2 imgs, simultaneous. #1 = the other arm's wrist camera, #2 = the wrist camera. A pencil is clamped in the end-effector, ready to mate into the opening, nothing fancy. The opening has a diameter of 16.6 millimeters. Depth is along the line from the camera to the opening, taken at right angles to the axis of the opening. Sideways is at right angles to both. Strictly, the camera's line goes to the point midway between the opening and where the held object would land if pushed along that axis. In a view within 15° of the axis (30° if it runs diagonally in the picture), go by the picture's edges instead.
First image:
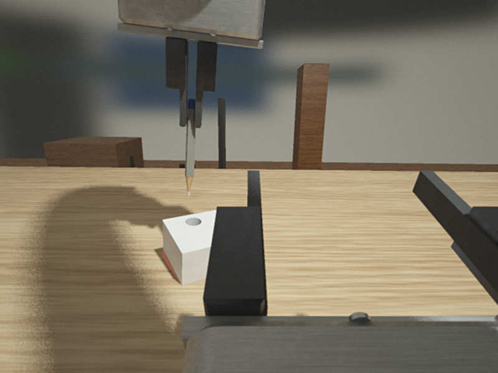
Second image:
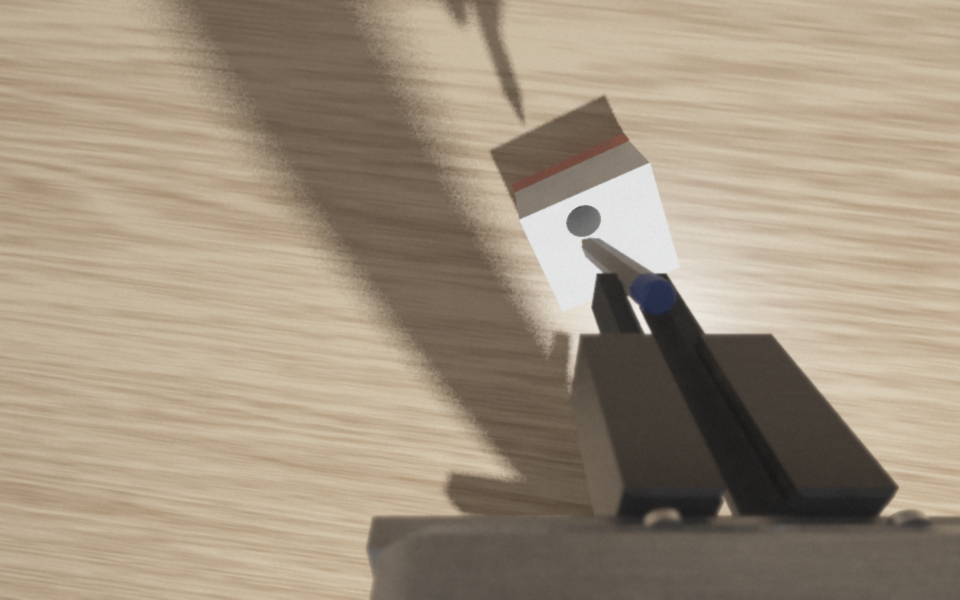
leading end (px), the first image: (188, 196)
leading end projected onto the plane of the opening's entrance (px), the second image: (572, 214)
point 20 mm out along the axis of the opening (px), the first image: (194, 204)
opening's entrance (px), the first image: (193, 221)
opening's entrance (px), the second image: (583, 221)
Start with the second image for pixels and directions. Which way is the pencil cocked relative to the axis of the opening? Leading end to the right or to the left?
left
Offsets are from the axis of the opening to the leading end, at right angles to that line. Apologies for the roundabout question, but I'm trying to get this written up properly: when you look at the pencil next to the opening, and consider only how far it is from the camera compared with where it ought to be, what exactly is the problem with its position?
It's too close to the camera
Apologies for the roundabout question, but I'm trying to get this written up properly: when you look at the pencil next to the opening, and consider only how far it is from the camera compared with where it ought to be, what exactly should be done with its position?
Move it farther from the camera
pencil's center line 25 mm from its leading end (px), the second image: (595, 249)
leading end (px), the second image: (582, 239)
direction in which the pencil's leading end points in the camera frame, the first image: [-0.06, 0.99, 0.10]
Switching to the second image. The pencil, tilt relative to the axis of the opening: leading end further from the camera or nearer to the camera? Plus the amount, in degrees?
further, 17 degrees
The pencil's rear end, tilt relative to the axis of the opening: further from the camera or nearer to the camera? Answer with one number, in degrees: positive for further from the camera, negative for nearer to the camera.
-17
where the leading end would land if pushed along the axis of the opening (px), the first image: (188, 219)
